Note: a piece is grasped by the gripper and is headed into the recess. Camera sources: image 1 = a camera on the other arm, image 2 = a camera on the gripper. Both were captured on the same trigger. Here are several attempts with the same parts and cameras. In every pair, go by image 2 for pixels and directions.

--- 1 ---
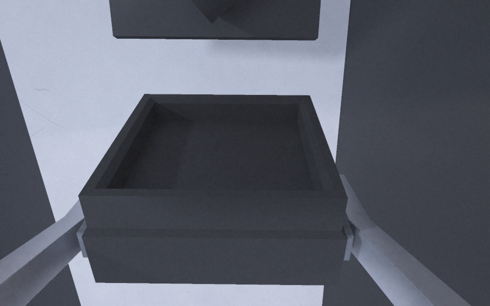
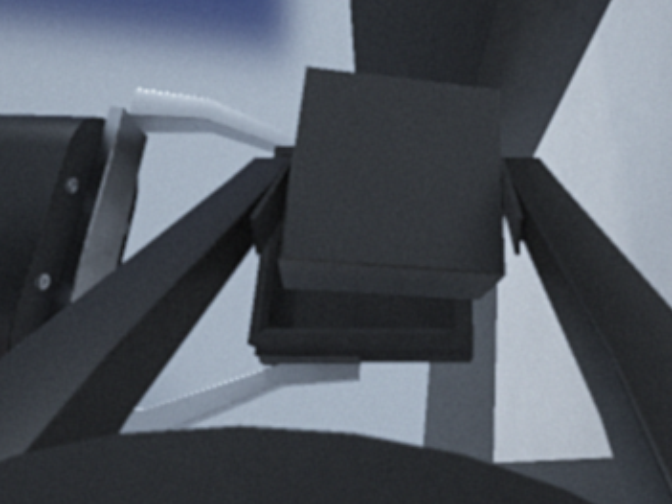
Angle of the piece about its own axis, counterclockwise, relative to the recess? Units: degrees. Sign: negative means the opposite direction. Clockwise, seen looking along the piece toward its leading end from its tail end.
-1

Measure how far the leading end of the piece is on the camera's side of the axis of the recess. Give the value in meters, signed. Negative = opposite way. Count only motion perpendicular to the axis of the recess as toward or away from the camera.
0.0038

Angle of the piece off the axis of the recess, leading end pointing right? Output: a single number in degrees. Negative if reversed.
-10

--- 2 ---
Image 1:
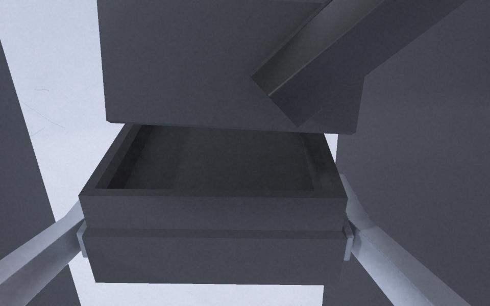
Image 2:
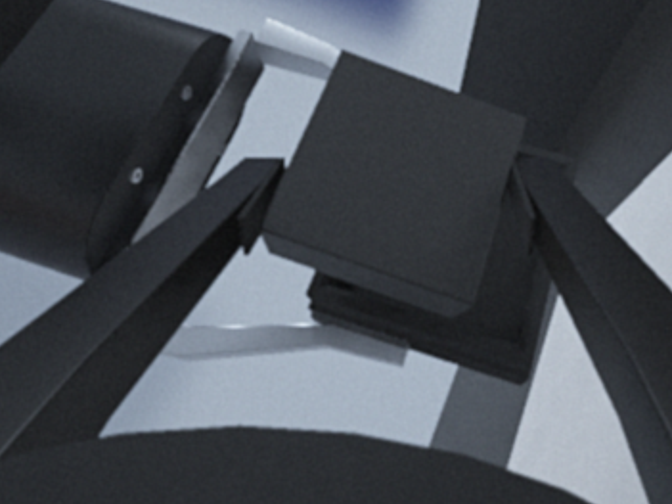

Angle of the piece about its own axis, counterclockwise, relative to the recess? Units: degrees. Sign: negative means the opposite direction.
0

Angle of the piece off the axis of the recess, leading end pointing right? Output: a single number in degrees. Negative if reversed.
-10

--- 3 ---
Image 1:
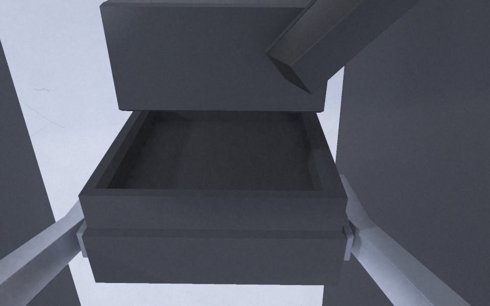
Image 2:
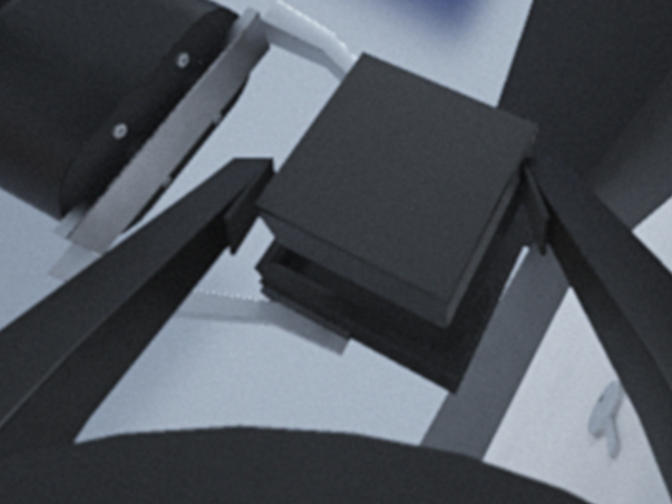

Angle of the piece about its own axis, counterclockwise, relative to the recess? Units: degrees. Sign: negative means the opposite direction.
0

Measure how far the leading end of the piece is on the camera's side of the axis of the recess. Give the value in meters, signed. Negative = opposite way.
0.0027

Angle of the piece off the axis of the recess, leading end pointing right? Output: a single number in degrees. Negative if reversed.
0
